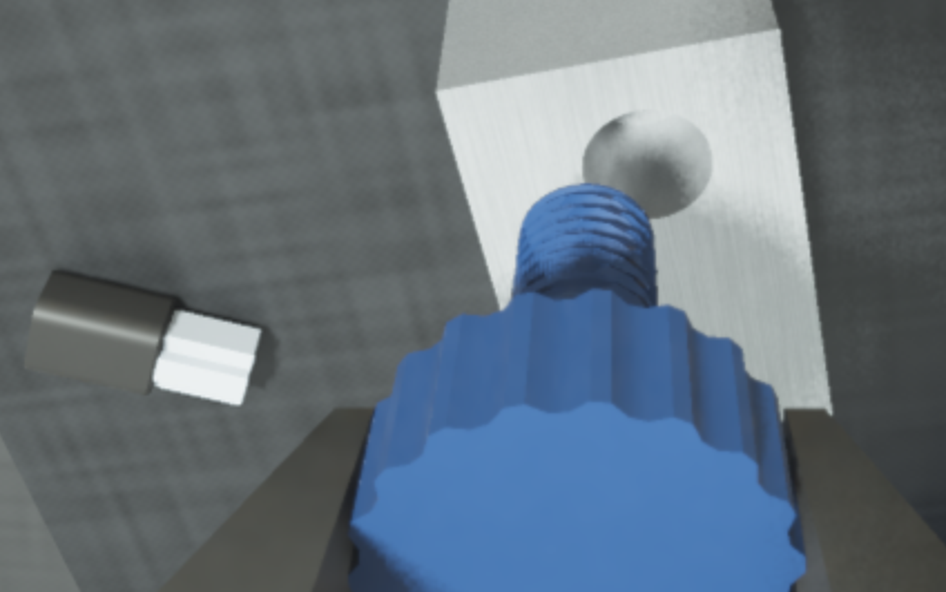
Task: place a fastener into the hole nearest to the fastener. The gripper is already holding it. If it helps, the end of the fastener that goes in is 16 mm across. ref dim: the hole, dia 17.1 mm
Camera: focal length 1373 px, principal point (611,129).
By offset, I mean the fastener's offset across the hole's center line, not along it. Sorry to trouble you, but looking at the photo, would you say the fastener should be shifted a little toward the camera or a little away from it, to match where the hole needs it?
away

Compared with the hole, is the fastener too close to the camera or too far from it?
Too close

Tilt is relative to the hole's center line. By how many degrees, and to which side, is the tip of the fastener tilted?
2° to the right

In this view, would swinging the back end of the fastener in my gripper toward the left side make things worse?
Yes

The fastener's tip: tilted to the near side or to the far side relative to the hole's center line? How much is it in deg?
1° to the far side

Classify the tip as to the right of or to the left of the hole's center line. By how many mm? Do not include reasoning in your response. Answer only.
8.0 mm left

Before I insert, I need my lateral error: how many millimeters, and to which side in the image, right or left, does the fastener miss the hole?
8.0 mm, left
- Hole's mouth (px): (647,166)
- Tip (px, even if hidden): (586,237)
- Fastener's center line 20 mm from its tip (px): (582,353)
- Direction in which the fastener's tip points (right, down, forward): [0.00, -0.52, 0.86]
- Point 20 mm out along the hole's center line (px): (657,260)
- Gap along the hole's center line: 22.1 mm
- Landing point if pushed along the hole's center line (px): (582,134)
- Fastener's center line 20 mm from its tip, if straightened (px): (590,355)
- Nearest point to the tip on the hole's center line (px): (658,271)
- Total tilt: 2°
